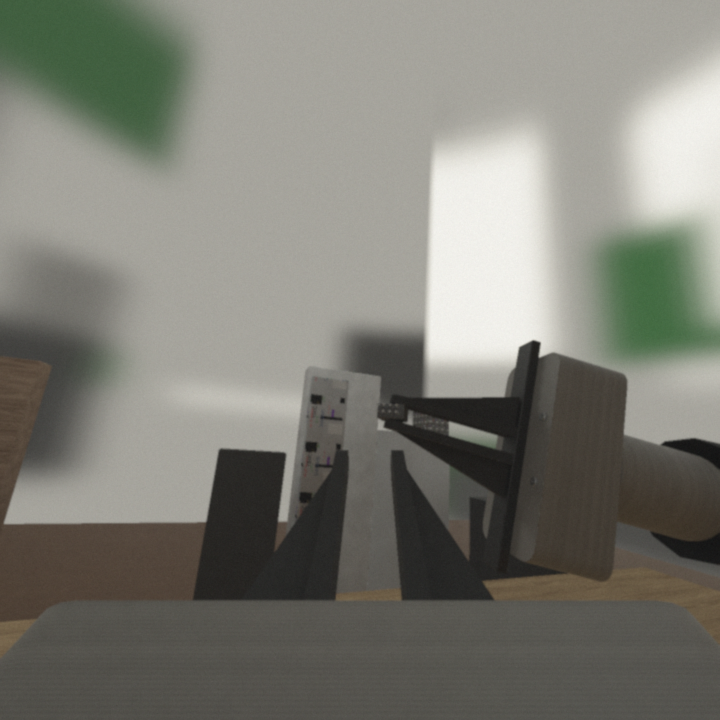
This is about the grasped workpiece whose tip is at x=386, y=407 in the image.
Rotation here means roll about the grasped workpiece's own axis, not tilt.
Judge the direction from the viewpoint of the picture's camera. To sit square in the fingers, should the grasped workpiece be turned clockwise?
yes
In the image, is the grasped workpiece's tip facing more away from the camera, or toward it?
toward
